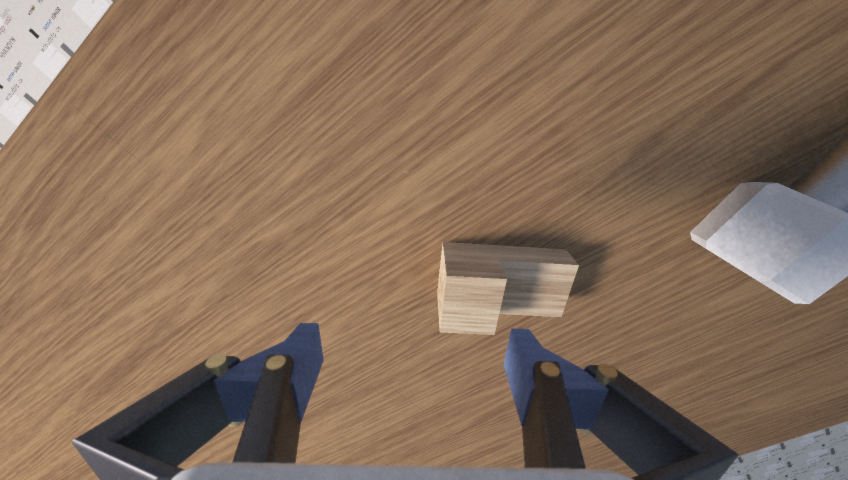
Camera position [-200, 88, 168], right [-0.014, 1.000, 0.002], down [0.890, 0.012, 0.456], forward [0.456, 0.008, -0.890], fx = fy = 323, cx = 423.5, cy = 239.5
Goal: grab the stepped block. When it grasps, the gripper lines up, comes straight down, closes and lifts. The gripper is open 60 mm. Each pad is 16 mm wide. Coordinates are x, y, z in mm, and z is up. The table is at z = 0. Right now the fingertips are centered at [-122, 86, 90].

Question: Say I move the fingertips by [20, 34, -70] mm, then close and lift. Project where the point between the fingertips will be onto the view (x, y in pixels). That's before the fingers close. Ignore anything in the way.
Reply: [479, 276]

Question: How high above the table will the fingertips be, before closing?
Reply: 20 mm

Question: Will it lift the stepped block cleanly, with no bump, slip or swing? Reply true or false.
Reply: true

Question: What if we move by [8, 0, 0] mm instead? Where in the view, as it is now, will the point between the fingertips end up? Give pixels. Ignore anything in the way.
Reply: [414, 362]
